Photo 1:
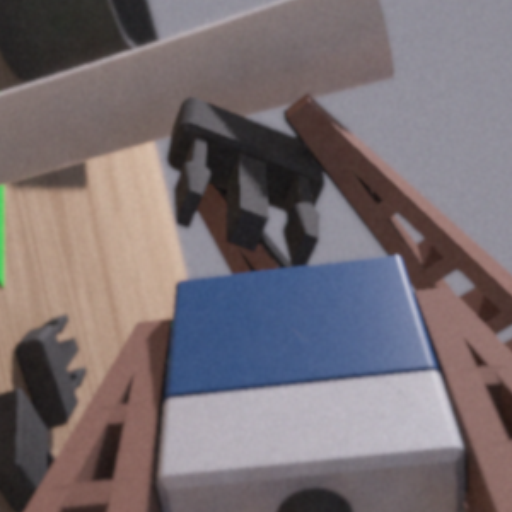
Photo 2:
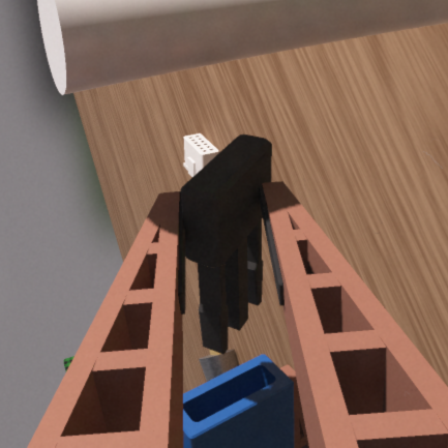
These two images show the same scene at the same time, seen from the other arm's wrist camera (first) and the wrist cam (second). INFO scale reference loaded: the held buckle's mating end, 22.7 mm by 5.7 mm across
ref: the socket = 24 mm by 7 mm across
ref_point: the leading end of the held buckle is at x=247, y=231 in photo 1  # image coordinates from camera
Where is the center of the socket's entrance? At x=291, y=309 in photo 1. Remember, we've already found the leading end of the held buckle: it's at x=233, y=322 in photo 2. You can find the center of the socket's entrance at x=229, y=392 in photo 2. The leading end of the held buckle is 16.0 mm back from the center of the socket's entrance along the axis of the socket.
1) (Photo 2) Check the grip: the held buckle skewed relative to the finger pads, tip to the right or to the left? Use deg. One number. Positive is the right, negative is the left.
-3
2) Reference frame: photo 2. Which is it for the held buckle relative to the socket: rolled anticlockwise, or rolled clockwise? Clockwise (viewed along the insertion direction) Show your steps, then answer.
Across its tip, its midline runs from x=222, y=318 to x=244, y=326
Matched to the socket, that would run from x=226, y=315 to x=240, y=329
So it's rolled about 29° anticlockwise
Answer: Anticlockwise
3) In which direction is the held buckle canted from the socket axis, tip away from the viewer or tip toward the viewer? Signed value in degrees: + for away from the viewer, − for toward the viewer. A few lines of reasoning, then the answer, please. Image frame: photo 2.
If it were straight, the held buckle would be seen about 50° from end-on
It's seen about 47° from end-on
Its tail end leans 50 - 47 = 3° toward the viewer, so its tip points away from the viewer
Answer: 3
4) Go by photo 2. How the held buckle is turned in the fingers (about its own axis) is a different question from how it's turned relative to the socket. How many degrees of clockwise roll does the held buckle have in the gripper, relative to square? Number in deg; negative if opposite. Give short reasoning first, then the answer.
Across its tip, its midline runs from x=222, y=318 to x=244, y=326
Square in the fingers, that would run from x=221, y=323 to x=245, y=322
So it's rolled about 31° clockwise
Answer: 31
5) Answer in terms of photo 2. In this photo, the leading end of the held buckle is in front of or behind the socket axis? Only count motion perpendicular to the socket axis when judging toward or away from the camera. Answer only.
Behind
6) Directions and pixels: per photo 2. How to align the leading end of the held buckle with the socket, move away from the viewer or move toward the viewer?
Toward
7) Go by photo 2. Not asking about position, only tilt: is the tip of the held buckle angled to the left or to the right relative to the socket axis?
Left
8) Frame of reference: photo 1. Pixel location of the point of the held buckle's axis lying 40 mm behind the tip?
x=245, y=147
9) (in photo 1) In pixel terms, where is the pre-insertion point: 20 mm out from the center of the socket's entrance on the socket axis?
x=284, y=244
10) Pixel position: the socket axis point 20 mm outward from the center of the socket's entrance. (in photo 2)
x=225, y=328
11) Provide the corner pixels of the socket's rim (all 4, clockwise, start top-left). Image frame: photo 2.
x=179, y=404, x=261, y=363, x=278, y=380, x=194, y=424
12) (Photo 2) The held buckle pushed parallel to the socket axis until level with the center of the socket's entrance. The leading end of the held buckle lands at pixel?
x=236, y=371
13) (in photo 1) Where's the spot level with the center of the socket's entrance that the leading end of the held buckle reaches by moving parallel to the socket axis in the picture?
x=249, y=282
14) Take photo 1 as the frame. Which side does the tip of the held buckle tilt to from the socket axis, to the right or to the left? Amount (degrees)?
0°
